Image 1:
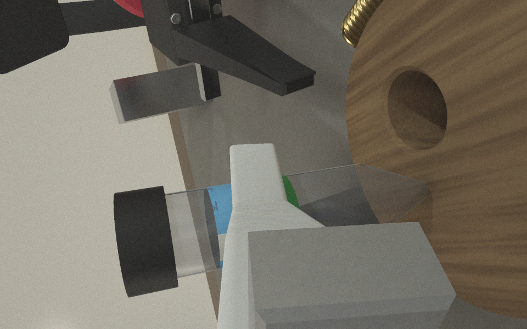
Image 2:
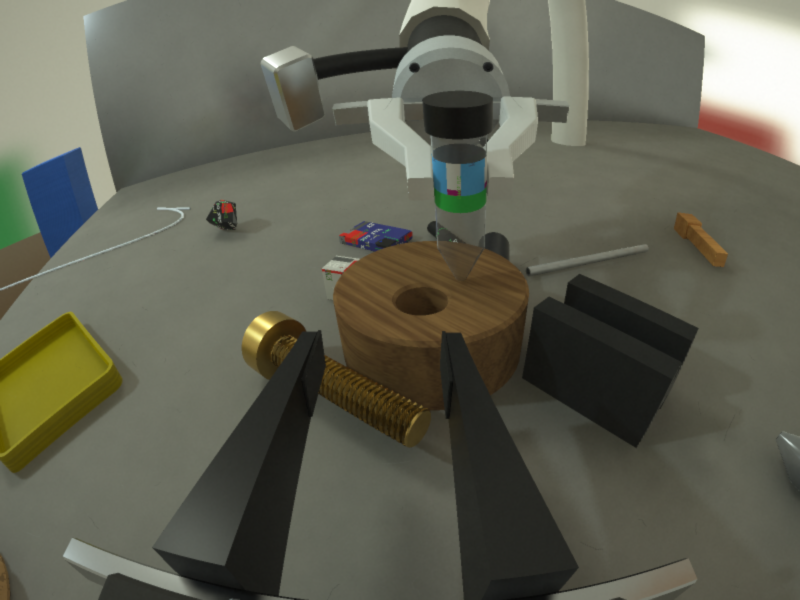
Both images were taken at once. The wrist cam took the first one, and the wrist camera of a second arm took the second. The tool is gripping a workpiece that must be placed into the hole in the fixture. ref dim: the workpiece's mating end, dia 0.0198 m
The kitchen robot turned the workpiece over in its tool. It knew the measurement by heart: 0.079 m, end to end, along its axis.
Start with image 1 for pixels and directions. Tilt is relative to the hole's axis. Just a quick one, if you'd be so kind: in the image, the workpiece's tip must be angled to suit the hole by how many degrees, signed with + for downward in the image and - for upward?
-8°

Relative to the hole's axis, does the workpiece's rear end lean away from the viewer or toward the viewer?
Away

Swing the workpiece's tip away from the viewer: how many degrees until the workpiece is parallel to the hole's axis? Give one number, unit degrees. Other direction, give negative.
6
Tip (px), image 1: [422, 189]
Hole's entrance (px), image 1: [410, 112]
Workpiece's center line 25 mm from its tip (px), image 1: [339, 205]
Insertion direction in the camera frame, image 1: [0.89, -0.27, 0.36]
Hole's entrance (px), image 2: [421, 298]
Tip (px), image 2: [461, 277]
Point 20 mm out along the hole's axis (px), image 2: [420, 255]
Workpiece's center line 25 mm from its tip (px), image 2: [460, 230]
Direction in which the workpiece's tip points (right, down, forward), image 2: [0.08, 0.73, 0.68]
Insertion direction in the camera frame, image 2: [0.05, 0.84, 0.55]
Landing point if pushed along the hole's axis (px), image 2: [461, 281]
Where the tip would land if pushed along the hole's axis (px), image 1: [428, 187]

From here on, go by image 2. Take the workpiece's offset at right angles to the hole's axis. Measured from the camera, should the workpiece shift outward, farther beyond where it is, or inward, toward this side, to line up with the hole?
Inward

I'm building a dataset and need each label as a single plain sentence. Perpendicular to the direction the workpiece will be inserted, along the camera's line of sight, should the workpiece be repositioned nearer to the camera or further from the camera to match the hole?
It should be repositioned nearer to the camera.
